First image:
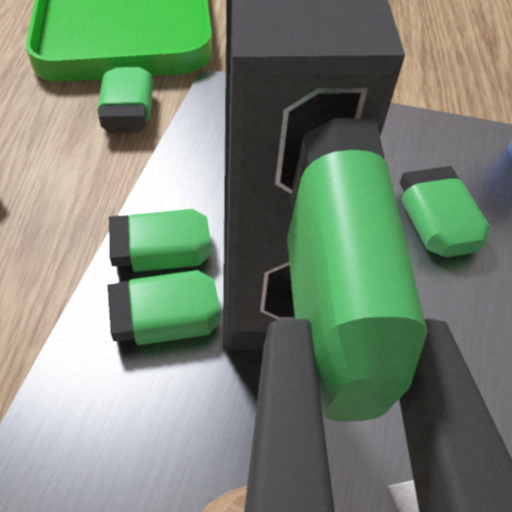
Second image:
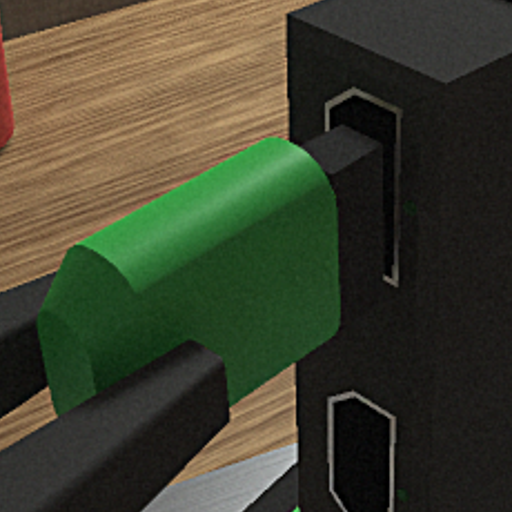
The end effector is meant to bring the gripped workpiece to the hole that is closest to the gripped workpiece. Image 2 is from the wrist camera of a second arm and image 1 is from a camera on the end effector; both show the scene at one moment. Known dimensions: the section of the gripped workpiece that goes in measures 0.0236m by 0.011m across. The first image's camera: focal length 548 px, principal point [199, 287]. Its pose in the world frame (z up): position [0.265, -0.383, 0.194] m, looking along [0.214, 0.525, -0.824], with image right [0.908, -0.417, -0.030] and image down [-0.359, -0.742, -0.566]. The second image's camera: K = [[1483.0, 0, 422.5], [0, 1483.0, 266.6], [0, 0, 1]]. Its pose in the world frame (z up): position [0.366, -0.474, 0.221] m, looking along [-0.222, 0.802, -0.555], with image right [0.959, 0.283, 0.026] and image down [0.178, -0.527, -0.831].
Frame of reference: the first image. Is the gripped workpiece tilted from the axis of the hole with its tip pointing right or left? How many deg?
Left, 1°
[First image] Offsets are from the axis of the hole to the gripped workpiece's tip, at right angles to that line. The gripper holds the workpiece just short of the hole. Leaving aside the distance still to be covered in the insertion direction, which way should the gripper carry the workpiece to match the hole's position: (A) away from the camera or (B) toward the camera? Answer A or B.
B
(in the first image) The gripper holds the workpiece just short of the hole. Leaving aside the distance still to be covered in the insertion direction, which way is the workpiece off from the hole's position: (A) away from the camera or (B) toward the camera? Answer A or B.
A
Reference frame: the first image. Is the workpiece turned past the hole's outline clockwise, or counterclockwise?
clockwise
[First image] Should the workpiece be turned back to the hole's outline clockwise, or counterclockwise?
counterclockwise
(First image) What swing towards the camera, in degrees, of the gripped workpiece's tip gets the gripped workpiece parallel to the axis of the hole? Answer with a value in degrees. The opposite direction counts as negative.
-4
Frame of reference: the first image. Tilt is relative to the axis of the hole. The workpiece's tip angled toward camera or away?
toward
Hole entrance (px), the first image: [315, 149]
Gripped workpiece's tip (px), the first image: [326, 168]
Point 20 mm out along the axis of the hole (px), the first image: [326, 233]
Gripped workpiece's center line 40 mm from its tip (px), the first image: [360, 376]
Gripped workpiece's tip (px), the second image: [352, 206]
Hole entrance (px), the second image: [362, 182]
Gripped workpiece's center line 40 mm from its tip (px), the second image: [98, 366]
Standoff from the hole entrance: 3.6 mm
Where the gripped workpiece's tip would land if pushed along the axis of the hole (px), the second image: [372, 196]
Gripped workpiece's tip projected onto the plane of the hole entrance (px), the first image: [325, 154]
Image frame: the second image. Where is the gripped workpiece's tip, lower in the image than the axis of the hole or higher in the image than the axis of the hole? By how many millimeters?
Lower, 2.2 mm
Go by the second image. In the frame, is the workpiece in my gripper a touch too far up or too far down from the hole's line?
down
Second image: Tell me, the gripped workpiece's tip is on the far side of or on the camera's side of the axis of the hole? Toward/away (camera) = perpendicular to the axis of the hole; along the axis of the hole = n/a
Camera's side
